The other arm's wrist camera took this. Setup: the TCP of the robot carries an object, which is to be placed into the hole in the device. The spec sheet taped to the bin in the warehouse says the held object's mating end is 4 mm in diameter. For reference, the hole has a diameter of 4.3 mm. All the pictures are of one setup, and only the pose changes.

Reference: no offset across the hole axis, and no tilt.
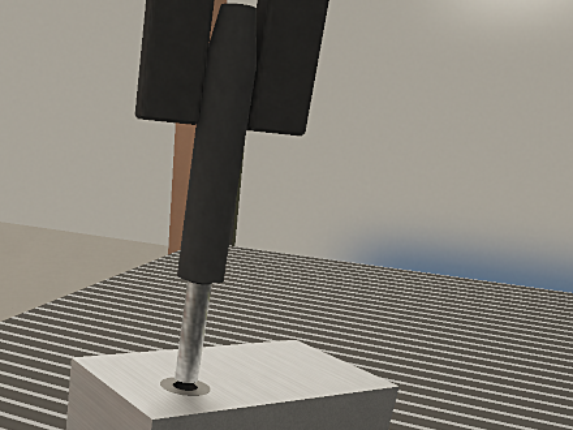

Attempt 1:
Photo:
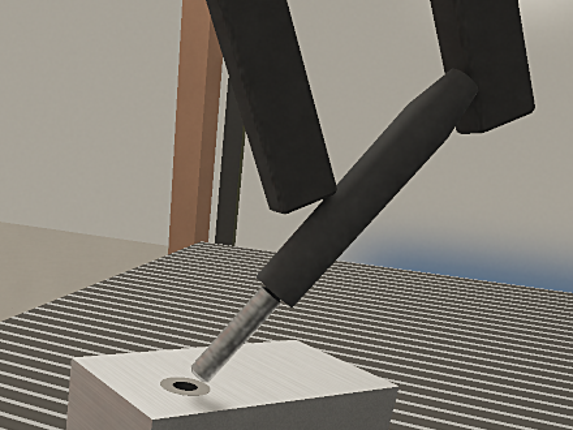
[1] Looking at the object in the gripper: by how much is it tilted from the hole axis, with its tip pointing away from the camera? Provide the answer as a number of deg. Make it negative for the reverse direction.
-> -5.5

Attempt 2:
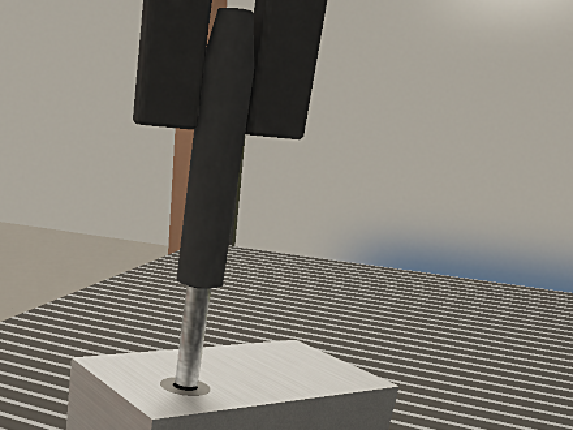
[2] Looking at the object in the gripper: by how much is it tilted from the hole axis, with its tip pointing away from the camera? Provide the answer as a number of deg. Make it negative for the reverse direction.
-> 0.7

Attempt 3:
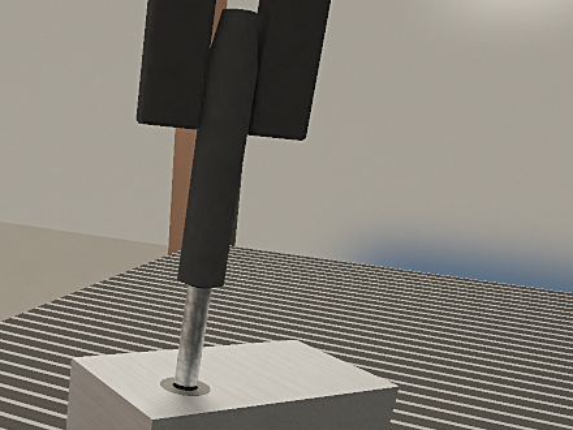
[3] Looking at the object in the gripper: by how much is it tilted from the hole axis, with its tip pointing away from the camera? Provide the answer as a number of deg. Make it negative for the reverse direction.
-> -0.1

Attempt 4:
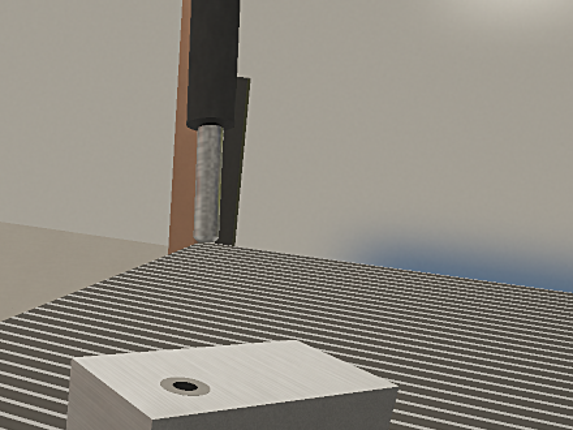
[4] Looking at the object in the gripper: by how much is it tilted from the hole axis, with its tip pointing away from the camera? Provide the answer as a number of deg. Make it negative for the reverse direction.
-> -16.5

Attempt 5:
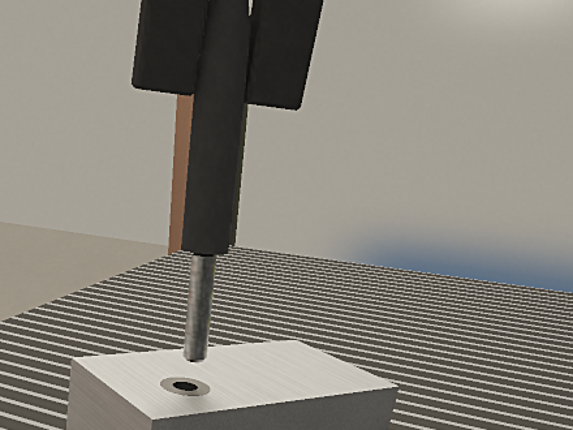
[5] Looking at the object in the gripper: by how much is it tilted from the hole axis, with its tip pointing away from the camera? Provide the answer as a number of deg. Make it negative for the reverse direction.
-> -4.0

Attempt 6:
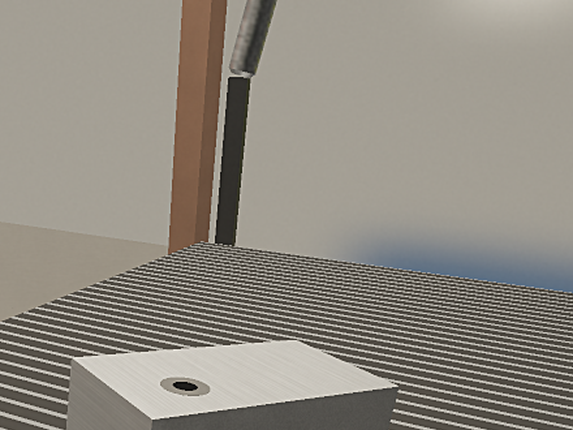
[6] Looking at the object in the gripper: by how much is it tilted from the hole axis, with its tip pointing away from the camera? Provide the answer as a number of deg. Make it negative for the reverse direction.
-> 5.6

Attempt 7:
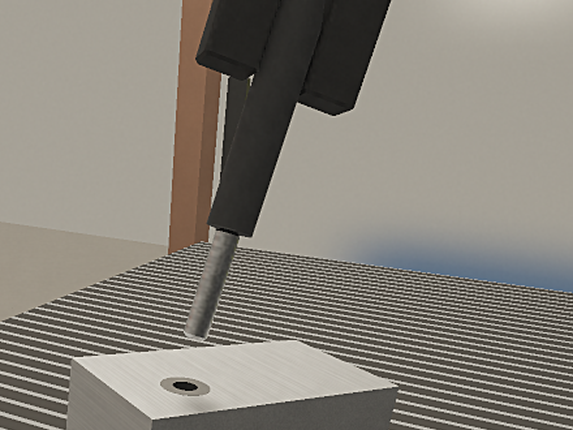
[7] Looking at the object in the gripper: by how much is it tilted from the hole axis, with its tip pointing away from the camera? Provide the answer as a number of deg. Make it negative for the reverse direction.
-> -12.4
